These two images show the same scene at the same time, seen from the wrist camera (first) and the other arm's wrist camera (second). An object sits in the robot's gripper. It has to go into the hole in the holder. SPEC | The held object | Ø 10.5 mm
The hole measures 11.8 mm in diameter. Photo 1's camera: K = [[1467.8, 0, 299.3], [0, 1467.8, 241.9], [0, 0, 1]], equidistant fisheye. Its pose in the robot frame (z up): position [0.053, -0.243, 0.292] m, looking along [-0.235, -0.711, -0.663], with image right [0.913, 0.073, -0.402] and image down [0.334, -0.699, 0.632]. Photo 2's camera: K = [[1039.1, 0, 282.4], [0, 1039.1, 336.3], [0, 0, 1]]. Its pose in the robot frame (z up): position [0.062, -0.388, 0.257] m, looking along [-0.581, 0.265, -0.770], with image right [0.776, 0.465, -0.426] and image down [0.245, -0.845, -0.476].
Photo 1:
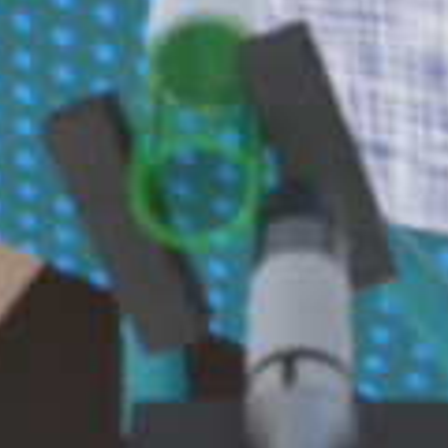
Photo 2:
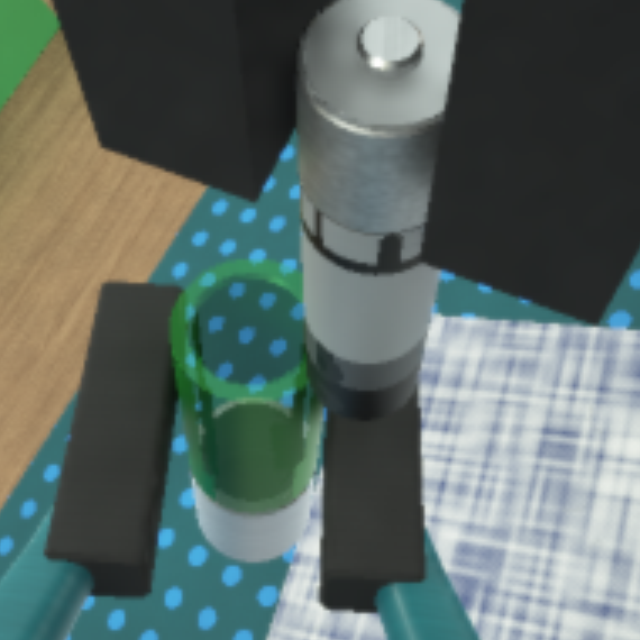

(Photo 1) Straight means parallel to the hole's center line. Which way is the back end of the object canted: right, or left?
It's canted left.

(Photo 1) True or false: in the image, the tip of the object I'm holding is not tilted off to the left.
True
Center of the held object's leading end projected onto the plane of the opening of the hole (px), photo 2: (360, 381)
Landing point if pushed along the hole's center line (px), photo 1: (299, 199)
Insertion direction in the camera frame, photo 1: [-0.03, -0.58, 0.82]
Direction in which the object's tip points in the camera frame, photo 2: [0.04, 0.42, 0.91]
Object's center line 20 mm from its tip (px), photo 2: (371, 265)
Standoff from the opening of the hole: 3 mm

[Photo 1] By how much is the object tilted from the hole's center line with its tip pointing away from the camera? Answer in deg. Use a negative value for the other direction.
-5

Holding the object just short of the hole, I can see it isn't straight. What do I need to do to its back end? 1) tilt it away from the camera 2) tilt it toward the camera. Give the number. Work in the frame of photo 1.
2
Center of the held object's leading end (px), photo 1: (299, 211)
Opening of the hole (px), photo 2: (252, 328)
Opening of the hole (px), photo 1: (197, 194)
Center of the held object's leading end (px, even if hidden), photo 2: (362, 369)
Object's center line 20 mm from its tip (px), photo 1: (299, 330)
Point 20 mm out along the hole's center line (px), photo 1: (191, 298)

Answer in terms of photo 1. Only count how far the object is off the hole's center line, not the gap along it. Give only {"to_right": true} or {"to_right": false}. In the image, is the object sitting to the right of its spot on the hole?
{"to_right": true}

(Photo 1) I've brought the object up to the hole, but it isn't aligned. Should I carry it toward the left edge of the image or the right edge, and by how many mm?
The left edge, 12 mm
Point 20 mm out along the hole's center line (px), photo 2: (250, 208)

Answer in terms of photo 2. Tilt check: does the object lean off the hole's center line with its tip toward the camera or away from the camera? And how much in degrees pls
4° away

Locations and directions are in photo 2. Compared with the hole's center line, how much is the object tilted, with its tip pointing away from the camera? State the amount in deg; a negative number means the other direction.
4
